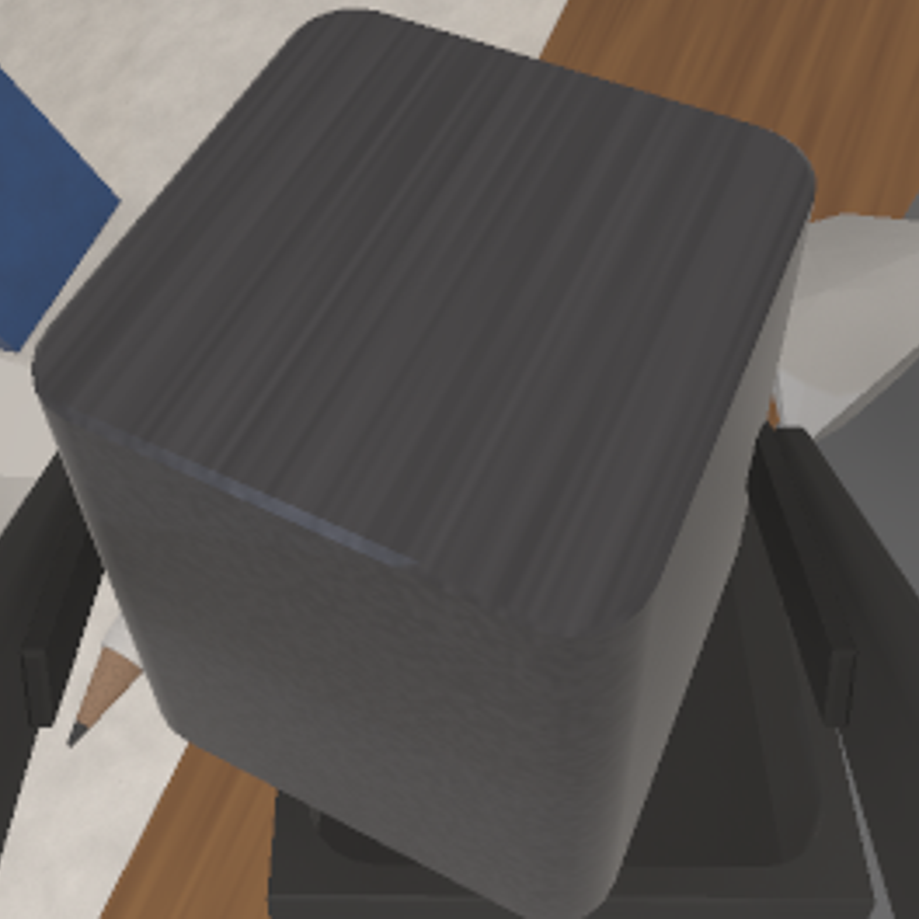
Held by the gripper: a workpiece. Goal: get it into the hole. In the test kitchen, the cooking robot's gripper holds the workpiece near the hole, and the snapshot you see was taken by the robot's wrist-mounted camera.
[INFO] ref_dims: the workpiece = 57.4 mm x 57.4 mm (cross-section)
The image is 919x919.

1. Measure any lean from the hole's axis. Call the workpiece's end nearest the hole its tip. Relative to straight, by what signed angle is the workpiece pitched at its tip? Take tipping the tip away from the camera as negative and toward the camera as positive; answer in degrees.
-5°
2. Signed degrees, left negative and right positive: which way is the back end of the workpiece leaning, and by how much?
-2°
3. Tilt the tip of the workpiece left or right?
Left
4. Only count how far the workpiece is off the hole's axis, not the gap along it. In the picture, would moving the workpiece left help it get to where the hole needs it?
No
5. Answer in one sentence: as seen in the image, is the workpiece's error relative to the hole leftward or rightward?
Its error is leftward.
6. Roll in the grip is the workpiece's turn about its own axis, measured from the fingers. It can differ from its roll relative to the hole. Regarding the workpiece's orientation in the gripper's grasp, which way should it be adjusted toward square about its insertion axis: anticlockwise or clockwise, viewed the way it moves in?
Anticlockwise
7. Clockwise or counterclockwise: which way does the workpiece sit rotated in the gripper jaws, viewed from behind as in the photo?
Clockwise
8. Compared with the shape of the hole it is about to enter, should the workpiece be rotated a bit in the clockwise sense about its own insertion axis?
No
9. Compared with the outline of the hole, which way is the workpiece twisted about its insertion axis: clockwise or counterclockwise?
It's twisted clockwise.
